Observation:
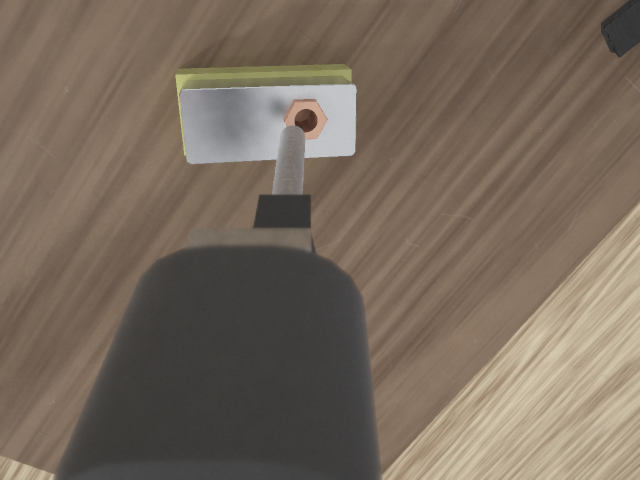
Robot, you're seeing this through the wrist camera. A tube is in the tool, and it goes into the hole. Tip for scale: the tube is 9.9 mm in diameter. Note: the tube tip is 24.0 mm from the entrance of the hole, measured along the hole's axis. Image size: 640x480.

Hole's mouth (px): [306, 120]
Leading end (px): [292, 137]
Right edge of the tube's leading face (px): [305, 137]
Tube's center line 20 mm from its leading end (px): [290, 159]
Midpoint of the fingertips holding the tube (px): [286, 221]
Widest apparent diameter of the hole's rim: 24 px
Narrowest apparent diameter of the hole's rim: 23 px
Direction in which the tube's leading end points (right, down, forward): [0.00, -0.56, 0.83]
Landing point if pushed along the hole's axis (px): [286, 123]
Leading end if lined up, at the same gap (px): [314, 134]
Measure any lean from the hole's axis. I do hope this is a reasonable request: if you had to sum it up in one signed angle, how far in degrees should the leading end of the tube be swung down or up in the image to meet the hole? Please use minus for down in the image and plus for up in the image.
-9°
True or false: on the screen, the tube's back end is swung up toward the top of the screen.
False
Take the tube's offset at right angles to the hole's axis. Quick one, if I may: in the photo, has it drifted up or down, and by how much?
Down, 0.7 mm
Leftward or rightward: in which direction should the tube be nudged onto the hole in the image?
Rightward
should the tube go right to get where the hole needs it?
yes
